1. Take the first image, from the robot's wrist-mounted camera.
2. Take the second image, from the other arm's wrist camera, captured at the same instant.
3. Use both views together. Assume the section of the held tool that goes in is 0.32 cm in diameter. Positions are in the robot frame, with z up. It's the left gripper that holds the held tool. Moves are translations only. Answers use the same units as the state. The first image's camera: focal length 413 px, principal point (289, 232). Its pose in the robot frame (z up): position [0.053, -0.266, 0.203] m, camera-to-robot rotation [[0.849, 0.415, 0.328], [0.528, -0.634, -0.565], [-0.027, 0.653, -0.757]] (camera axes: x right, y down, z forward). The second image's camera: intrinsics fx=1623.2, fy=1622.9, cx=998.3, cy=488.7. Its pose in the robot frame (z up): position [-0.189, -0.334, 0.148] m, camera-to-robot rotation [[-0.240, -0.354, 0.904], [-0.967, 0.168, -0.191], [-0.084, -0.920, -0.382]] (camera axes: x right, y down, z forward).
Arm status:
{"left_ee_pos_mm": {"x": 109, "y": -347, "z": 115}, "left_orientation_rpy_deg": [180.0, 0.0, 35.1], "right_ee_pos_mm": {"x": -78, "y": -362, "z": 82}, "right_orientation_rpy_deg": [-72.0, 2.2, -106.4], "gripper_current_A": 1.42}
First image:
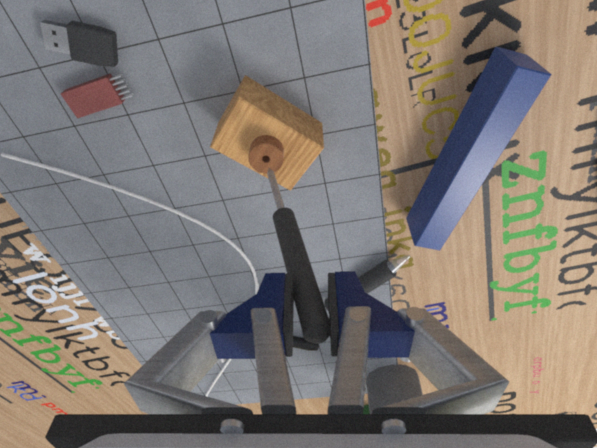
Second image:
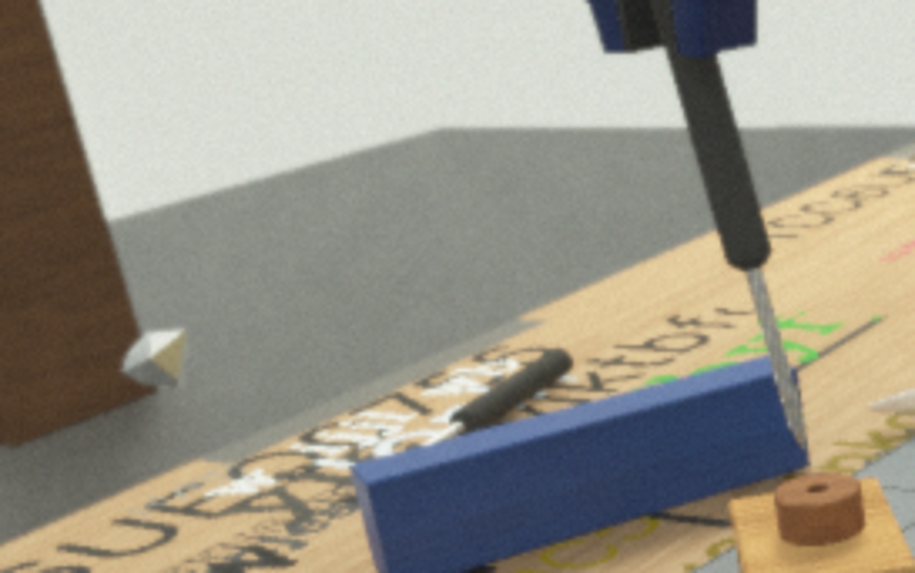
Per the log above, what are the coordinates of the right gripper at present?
{"x": -78, "y": -362, "z": 82}
